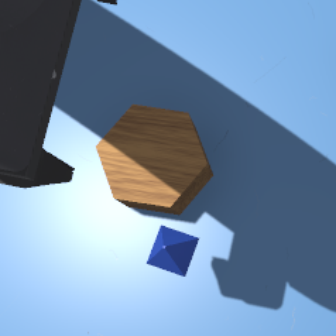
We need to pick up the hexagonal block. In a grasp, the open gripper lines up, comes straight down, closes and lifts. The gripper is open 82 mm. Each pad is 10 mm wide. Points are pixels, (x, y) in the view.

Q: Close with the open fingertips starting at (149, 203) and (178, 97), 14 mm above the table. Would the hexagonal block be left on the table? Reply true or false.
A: true
